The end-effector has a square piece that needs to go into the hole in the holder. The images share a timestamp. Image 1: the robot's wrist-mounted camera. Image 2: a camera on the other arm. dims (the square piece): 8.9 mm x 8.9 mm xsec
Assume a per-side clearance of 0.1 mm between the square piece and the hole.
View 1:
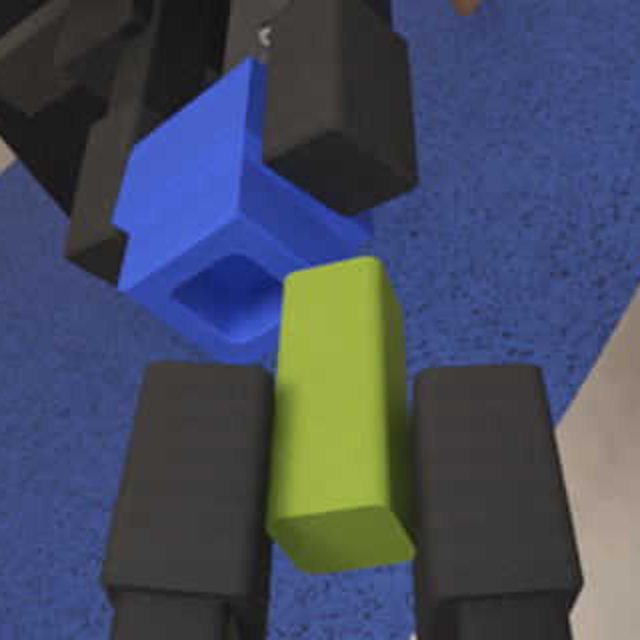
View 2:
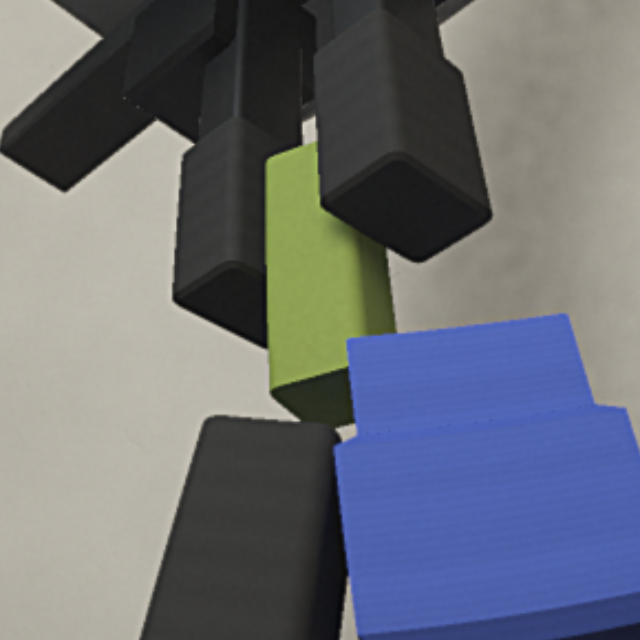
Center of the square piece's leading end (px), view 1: [344, 298]
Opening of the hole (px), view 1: [236, 300]
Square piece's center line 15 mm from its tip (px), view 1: [343, 433]
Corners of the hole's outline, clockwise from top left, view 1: [166, 296], [236, 251], [306, 304], [236, 345]
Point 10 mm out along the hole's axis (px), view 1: [229, 383]
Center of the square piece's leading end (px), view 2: [338, 400]
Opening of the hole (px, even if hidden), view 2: [456, 381]
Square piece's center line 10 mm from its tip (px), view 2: [331, 300]
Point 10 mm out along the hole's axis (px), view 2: [436, 281]
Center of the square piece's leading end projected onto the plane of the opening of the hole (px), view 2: [341, 422]
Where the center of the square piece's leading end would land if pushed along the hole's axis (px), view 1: [343, 281]

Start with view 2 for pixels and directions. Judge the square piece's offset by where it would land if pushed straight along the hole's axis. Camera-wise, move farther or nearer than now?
Nearer

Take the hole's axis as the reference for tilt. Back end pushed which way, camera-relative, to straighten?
Away from the camera.

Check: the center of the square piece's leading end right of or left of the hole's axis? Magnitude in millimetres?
9 mm left

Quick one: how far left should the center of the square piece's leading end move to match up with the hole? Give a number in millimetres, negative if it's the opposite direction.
-9

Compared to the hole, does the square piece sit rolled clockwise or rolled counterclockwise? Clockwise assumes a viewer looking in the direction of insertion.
Clockwise

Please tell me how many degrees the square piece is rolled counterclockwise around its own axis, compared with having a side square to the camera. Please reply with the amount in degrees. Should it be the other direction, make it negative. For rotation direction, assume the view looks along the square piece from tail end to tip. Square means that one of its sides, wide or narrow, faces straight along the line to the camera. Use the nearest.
-24.7

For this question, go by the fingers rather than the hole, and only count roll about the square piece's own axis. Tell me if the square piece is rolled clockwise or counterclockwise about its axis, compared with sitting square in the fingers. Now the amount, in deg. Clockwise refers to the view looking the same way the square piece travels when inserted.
18.2 deg counterclockwise
